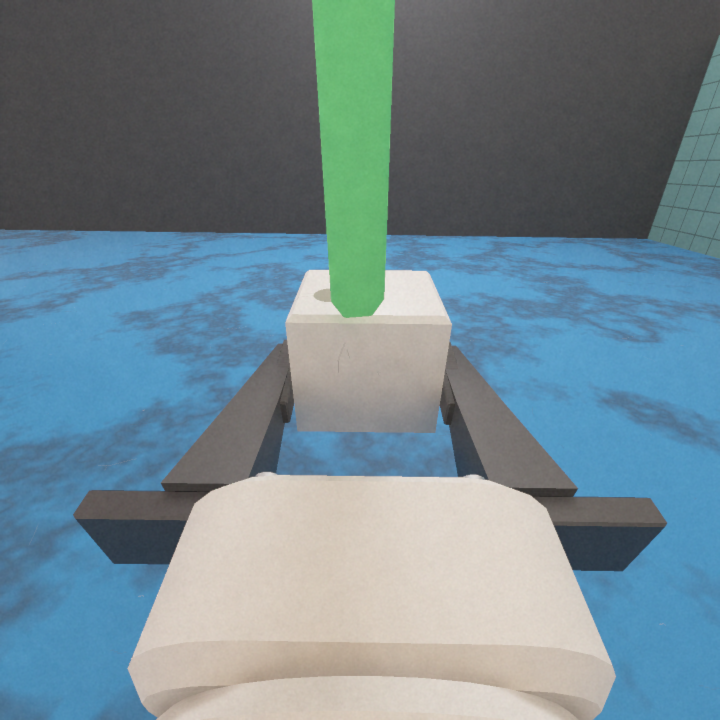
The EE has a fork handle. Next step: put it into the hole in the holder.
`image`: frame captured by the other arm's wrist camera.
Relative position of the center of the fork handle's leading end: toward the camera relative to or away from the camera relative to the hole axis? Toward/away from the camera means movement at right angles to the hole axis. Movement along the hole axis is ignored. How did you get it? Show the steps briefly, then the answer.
Leading end at x=358, y=314, hole at x=346, y=295
Gap along the axis ≈ 3.0 mm
Pushed straight in, it lands at x=358, y=325
Its miss has a component of 30.4 px toward the camera
Scale that way ≈ 1.54 px/mm
Offset = 30.4 / 1.54 = 19.7 mm
Answer: toward
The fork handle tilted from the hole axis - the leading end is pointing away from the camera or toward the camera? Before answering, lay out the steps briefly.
Leading end at x=358, y=314
30 mm back along its center line: x=356, y=177
If it were straight, that would be at x=358, y=175
The difference has a component of 1.5 px toward the camera
At about 0.57 px/mm, that's 1.5 / 0.57 = 2.6 mm
Its tail end leans asin(2.6 / 30) = 5° that way, so its leading end points away from the camera
Answer: away
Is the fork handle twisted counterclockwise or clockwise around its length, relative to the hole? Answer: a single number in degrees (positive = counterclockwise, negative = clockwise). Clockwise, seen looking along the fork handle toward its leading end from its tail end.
9
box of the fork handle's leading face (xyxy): [342, 311, 373, 317]
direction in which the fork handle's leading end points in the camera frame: [0.01, 0.80, 0.60]
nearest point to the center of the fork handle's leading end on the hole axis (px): x=346, y=285
